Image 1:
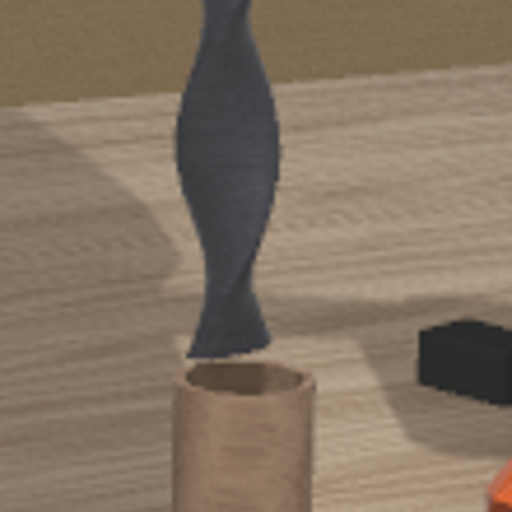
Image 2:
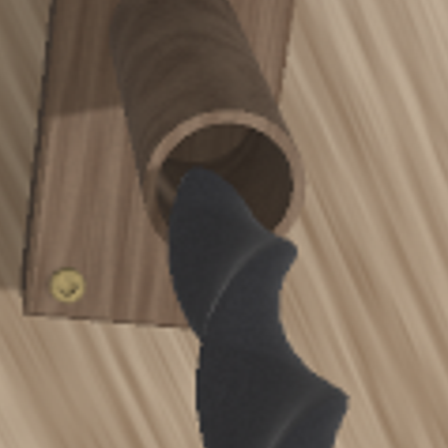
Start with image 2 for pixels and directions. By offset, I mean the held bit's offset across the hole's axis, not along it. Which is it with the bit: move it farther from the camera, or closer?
Move it closer to the camera, 1 mm.
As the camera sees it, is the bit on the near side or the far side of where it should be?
the far side
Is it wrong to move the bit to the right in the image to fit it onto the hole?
No
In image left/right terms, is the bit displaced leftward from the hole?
Yes
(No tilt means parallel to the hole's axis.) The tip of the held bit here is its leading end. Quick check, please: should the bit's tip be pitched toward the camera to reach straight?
No
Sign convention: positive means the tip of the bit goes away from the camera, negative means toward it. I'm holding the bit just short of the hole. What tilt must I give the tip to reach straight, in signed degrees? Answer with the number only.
2
